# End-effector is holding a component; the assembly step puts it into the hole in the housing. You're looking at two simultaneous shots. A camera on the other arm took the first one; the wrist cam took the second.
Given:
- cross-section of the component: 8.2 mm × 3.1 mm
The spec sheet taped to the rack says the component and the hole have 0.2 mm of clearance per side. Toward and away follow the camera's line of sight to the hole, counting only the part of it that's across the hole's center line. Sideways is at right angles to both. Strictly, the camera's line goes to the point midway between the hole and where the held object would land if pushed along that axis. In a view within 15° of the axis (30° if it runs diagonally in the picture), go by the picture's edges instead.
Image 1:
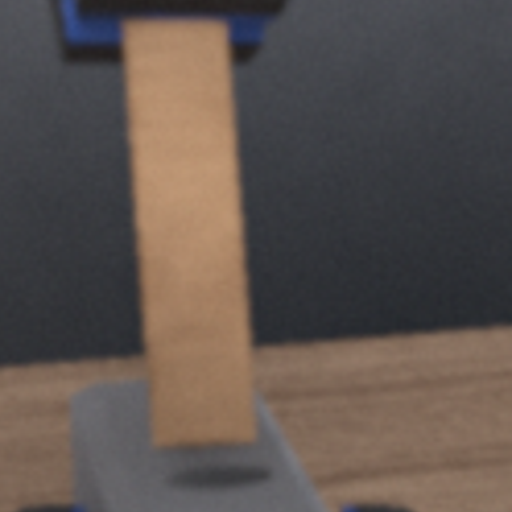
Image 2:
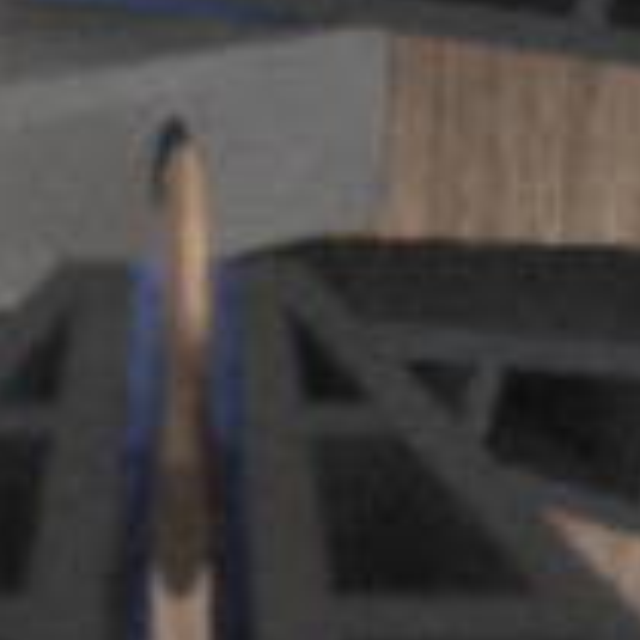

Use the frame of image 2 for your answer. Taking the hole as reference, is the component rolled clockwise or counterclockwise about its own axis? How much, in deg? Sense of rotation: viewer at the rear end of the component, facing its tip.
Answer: 0.0°

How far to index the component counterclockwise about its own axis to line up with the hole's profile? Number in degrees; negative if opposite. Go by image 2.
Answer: 0.0

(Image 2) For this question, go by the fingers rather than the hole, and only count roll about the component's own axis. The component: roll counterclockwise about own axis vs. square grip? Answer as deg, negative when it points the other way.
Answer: 0.0

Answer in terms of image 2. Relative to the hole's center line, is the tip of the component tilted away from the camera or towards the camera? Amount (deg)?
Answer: away, 28.3°

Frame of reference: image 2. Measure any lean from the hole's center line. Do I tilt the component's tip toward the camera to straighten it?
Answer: Yes.

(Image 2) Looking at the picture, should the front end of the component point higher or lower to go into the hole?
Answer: lower

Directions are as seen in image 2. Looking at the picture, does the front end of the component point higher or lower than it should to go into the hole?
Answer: higher

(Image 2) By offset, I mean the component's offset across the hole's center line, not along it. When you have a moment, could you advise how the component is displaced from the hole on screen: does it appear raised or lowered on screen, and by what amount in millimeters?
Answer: Lowered, 1.3 mm

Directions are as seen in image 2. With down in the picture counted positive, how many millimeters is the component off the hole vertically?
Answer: 1.3 mm
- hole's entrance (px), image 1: (219, 477)
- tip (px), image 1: (205, 444)
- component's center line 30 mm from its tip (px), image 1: (177, 59)
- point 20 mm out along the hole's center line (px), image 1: (228, 226)
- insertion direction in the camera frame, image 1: [-0.03, 0.85, 0.52]
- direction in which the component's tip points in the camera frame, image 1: [0.07, 1.00, -0.01]
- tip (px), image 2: (181, 196)
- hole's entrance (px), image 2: (172, 171)
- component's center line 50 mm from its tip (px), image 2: (180, 513)
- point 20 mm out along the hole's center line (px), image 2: (327, 258)
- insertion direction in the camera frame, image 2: [-0.55, -0.37, 0.75]
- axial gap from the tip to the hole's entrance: 2.5 mm
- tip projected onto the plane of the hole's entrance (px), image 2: (163, 186)
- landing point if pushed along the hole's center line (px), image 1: (204, 473)
